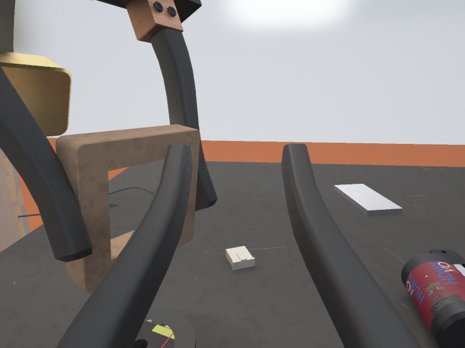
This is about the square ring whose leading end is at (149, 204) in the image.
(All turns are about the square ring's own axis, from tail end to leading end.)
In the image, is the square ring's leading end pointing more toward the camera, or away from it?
Toward
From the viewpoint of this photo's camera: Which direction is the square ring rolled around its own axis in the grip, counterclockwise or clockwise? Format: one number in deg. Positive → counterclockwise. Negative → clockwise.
2
